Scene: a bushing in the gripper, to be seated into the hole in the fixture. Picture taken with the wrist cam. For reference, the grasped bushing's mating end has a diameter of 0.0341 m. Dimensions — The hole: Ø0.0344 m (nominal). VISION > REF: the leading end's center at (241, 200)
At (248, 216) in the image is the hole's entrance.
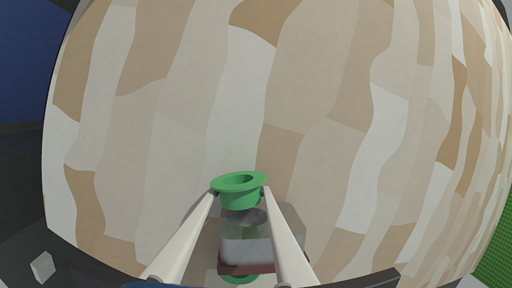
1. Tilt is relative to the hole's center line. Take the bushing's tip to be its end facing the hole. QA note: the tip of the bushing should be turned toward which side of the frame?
Left
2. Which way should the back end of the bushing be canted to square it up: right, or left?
It should be canted right.
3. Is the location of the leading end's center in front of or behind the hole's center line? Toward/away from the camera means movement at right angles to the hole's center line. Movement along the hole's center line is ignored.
behind
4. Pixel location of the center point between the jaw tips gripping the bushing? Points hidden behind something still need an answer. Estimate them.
(240, 188)
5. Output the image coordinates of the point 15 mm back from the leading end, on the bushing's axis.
(238, 184)
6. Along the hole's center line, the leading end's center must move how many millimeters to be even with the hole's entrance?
10.9 mm
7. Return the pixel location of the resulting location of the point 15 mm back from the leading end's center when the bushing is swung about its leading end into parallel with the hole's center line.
(240, 184)
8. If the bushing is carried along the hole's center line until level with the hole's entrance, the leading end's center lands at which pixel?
(241, 212)
